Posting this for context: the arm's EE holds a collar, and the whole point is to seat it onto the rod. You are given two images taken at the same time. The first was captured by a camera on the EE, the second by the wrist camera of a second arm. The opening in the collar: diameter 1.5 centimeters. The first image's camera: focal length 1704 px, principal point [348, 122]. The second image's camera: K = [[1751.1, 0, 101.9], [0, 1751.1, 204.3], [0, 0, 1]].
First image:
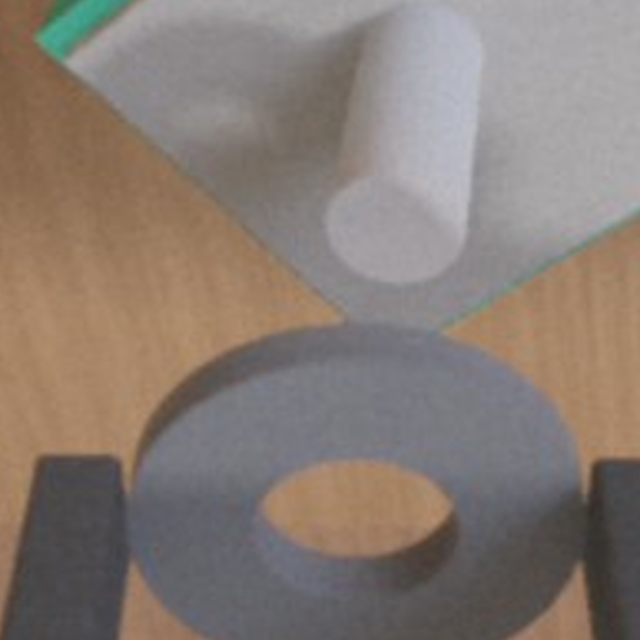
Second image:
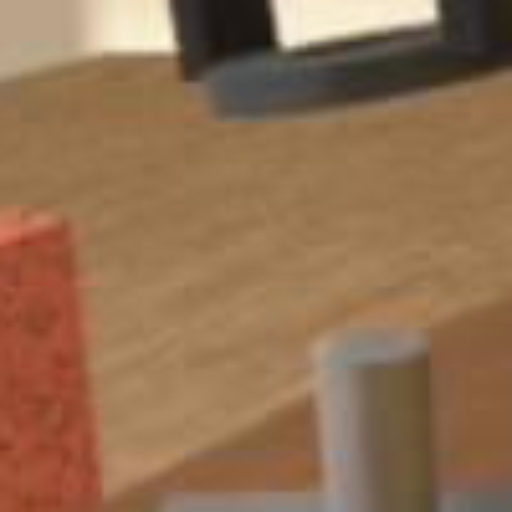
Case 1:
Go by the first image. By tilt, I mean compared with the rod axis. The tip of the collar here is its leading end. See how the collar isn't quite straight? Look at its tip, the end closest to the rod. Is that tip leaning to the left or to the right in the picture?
Left
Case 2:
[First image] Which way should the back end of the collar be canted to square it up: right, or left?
It should be canted left.
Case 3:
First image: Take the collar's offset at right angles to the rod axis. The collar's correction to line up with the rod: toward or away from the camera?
Toward
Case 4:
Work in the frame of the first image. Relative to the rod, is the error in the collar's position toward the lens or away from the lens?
Away from the lens
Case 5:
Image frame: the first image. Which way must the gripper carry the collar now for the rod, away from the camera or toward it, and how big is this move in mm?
Toward the camera, 2.6 mm.
